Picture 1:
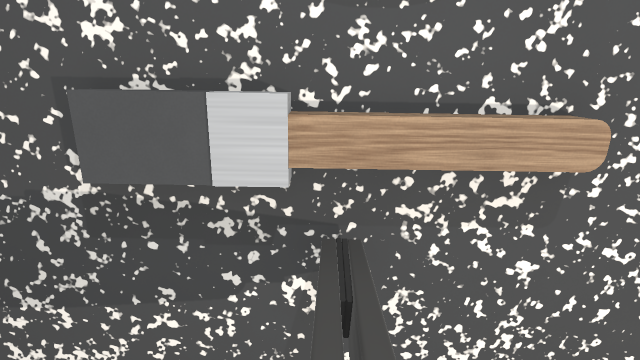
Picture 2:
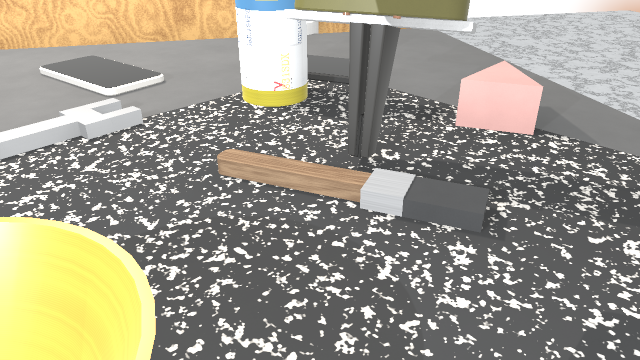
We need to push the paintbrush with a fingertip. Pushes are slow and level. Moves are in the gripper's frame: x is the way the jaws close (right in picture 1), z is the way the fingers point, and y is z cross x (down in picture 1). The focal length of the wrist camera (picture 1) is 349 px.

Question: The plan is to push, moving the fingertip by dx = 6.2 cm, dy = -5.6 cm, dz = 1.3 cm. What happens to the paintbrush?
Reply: It slides, and turns counterclockwise by about 15° (seen from above).
